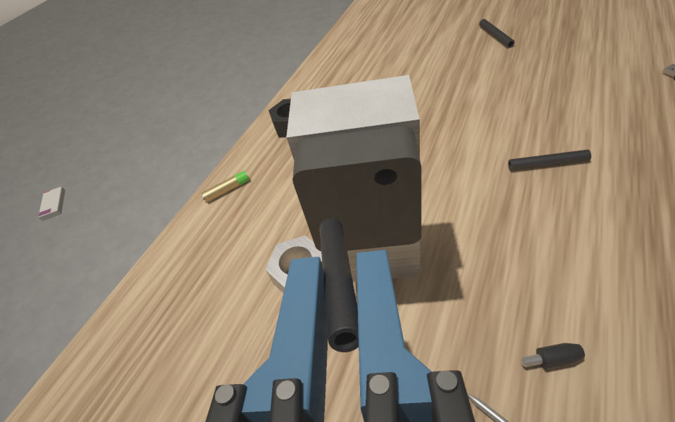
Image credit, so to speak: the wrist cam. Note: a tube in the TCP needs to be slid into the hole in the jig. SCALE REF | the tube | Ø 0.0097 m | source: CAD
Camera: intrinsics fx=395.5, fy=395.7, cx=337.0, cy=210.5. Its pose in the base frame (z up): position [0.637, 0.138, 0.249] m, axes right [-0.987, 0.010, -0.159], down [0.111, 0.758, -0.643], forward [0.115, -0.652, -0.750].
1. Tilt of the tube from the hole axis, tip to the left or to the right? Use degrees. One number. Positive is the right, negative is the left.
-6

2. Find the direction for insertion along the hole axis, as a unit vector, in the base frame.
[0.00, -1.00, 0.00]

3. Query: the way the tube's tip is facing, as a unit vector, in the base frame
[0.13, -0.93, -0.35]

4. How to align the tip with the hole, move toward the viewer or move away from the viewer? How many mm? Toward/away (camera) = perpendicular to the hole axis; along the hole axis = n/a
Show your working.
Tip at (331, 228), hole at (385, 177)
Gap along the axis ≈ 25.0 mm
Pushed straight in, it lands at (331, 184)
Its miss has a component of 4.0 px away from the viewer
Scale that way ≈ 1.57 px/mm
Offset = 4.0 / 1.57 = 2.5 mm
Answer: 2.5 mm toward

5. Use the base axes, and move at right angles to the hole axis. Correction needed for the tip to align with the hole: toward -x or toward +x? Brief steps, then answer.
Move to the right ≈ 24.6 mm, along [-1.00, 0.00, -0.08]
Move away from the viewer ≈ -2.5 mm, along [0.08, 0.00, -1.00]
x: 24.6 × -1.0 + -2.5 × 0.08 = -24.8 mm
Answer: -x

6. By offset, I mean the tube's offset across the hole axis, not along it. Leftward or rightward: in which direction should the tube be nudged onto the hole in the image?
Rightward

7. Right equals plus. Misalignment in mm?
-24.6 mm

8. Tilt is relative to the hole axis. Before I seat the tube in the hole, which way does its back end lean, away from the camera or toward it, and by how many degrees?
Toward the camera, by 21 degrees.

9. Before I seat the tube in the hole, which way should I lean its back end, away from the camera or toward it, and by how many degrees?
Away from the camera, by 21 degrees.

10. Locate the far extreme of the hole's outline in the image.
(385, 185)

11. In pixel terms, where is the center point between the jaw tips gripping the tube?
(342, 274)

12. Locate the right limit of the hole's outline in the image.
(397, 176)

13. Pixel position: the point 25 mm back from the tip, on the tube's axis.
(335, 263)

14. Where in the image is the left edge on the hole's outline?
(374, 178)

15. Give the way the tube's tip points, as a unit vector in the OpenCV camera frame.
[-0.08, -0.46, 0.88]

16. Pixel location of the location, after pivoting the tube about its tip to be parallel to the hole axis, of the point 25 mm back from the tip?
(331, 281)

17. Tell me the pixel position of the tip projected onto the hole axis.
(391, 220)
